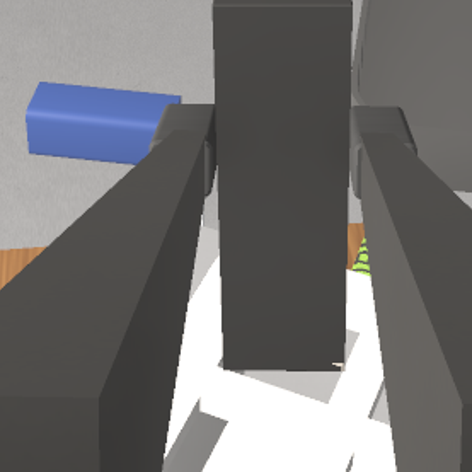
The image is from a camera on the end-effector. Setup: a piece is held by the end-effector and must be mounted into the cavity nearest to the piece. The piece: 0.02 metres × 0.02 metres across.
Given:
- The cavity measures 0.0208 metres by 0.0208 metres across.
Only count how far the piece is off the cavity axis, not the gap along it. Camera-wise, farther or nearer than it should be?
Nearer
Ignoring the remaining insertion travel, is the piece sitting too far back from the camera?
No.
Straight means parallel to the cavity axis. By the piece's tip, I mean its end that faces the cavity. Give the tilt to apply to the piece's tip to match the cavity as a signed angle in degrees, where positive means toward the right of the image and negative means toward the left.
-2°
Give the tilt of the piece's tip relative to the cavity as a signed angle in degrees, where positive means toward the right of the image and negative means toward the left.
+2°
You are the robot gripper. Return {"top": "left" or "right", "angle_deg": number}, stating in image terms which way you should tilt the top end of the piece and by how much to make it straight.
{"top": "right", "angle_deg": 2}
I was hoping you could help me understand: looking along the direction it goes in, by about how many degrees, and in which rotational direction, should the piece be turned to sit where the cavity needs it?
21° clockwise
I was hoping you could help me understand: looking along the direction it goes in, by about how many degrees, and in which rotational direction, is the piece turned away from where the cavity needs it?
21° counterclockwise
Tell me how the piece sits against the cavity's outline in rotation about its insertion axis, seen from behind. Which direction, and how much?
Counterclockwise, 21 degrees
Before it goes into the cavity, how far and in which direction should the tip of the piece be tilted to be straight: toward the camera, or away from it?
6° away from the camera
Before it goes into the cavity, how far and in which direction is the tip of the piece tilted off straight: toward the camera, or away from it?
6° toward the camera
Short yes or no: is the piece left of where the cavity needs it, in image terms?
Yes
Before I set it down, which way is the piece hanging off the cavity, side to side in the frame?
Left
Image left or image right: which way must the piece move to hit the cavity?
Image right
